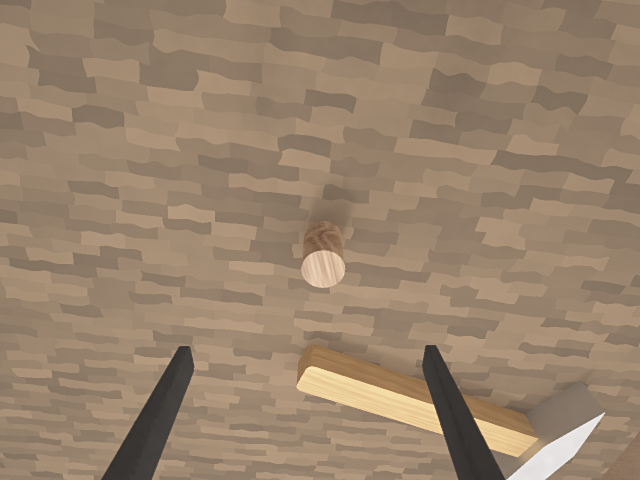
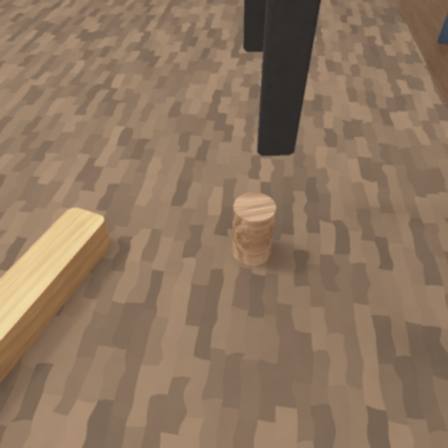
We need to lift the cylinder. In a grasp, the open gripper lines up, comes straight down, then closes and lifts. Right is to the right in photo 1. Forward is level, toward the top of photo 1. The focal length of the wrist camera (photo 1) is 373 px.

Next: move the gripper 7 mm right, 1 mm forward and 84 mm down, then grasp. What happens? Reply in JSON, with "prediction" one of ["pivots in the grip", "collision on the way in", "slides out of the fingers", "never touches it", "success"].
{"prediction": "success"}

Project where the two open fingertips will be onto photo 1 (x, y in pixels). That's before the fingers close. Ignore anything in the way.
(248, 245) and (398, 244)

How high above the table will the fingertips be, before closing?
14 mm

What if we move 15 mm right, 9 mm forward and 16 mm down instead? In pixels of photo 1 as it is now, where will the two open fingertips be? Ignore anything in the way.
(240, 309) and (454, 308)
